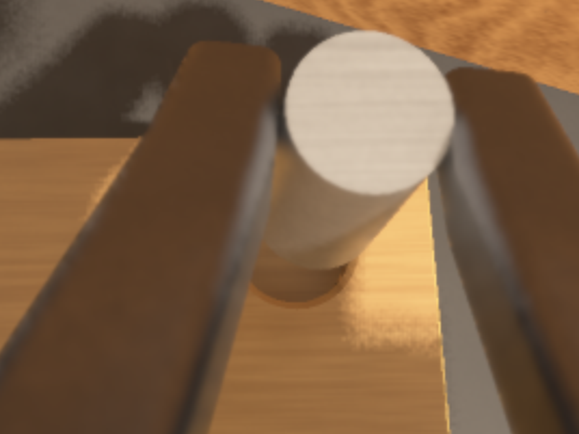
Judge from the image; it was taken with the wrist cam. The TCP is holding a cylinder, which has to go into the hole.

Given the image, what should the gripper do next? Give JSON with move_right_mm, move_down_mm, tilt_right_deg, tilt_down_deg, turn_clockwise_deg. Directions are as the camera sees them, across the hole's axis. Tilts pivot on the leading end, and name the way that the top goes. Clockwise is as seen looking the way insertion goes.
{"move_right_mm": 0.0, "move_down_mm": 0.0, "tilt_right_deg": 0, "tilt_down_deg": 0, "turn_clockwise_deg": 0}
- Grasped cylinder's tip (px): (316, 202)
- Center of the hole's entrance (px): (293, 241)
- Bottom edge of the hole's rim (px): (296, 301)
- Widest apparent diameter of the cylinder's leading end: 134 px
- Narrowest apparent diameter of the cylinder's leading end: 127 px
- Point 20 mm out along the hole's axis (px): (312, 208)
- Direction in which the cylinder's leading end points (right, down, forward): [-0.01, 0.39, 0.92]
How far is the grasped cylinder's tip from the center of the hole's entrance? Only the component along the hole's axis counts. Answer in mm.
Unclear when looking along the axis: probably 21 to 41 mm. A look from the side would settle it.
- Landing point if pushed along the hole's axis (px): (293, 241)
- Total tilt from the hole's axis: 0 degrees
